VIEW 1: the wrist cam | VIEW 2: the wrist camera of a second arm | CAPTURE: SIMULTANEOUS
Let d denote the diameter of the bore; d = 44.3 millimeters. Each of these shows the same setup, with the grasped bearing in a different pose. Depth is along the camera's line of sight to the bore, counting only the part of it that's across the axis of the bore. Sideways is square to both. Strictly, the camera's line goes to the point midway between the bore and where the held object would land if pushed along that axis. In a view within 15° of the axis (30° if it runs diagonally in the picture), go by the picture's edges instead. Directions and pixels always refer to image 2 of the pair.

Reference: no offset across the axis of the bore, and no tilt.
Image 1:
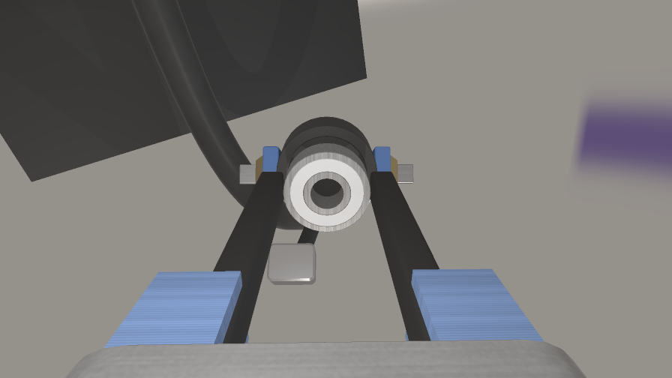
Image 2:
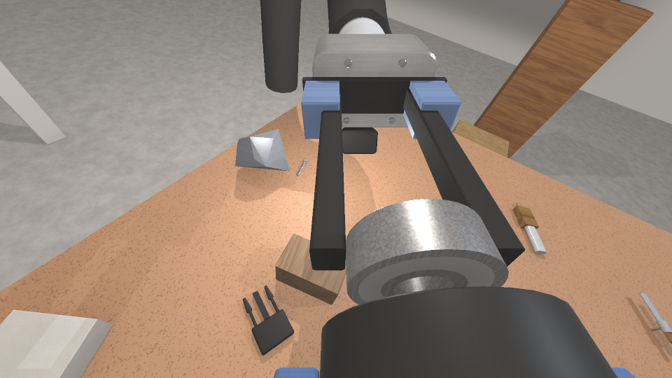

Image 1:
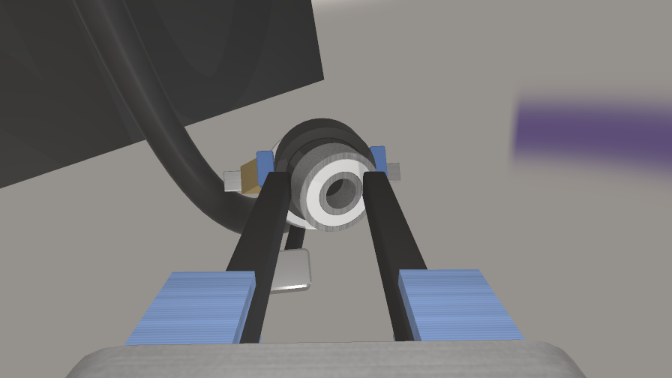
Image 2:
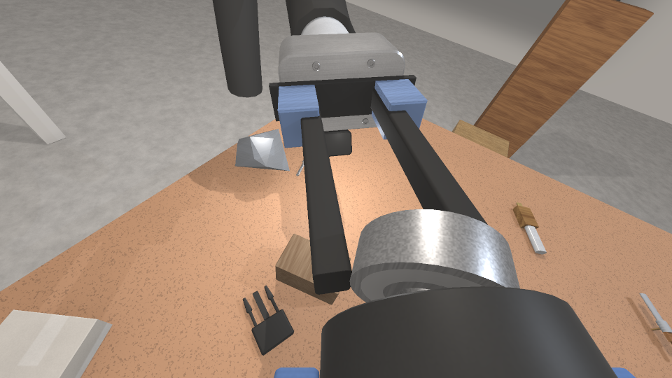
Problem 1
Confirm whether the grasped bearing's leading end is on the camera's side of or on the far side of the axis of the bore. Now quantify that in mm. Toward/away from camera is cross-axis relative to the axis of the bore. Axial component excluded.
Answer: Far side, 0.4 mm
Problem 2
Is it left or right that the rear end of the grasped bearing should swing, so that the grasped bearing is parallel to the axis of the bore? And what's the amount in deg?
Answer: Left, 15°
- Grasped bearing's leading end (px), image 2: [426, 301]
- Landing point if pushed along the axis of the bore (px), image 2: [434, 331]
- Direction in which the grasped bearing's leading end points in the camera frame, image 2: [-0.26, 0.72, -0.64]

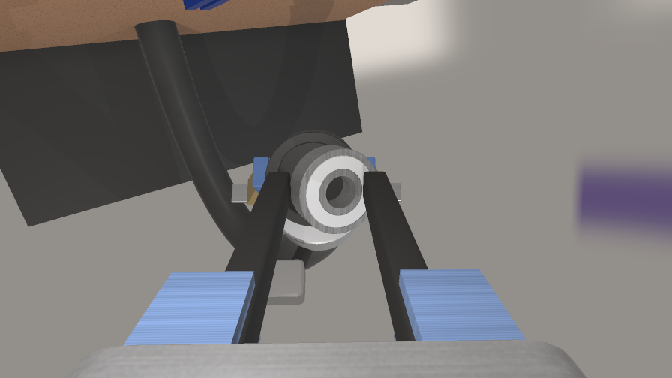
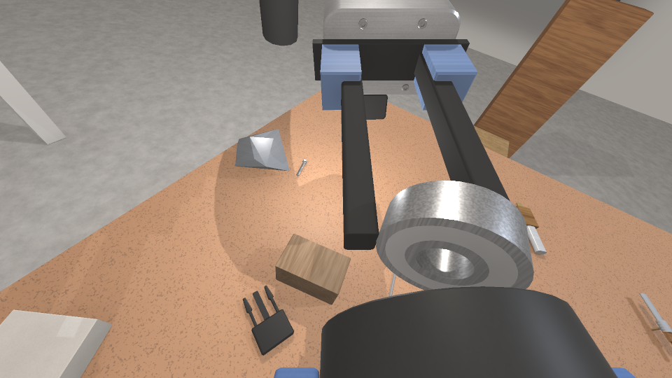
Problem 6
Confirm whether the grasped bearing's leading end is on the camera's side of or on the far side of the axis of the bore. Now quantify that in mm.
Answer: Far side, 4.5 mm
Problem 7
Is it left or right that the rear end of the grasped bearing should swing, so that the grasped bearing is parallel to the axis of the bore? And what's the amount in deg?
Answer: Left, 21°
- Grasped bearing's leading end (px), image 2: [443, 264]
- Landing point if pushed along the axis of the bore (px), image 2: [466, 332]
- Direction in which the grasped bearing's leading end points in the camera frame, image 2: [-0.39, 0.67, -0.63]

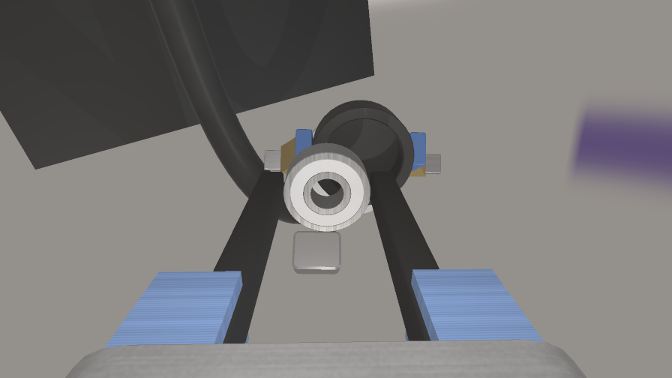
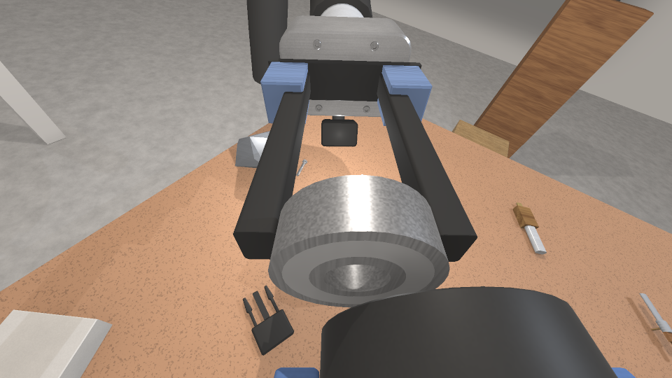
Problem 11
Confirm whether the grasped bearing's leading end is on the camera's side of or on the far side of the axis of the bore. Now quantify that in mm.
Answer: Camera's side, 14.6 mm
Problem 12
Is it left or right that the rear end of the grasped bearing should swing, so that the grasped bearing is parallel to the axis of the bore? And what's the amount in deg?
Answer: Left, 1°
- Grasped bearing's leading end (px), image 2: [356, 279]
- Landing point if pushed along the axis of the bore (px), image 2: [359, 318]
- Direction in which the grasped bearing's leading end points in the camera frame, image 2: [-0.02, 0.73, -0.69]

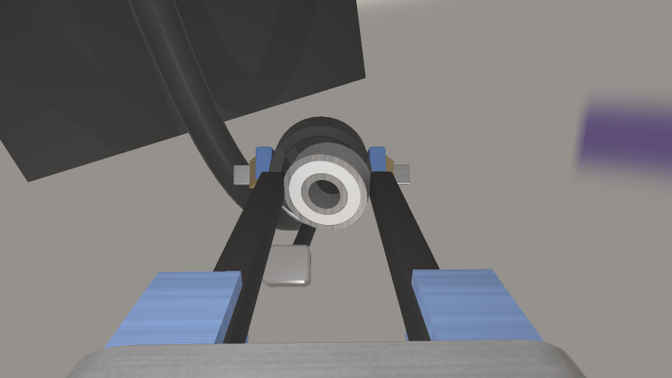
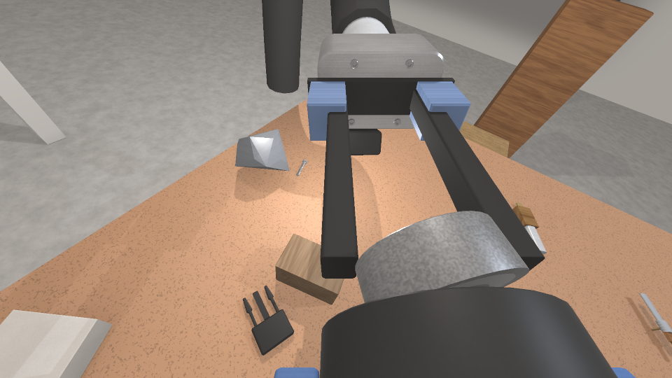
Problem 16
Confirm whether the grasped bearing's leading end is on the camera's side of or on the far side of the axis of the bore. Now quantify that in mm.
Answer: Far side, 2.4 mm
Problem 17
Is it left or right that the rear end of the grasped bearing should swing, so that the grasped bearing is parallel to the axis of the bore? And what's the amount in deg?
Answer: Right, 10°
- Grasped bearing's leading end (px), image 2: [445, 300]
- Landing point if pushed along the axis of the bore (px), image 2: [455, 331]
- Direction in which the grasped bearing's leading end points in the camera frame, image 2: [0.23, 0.77, -0.60]
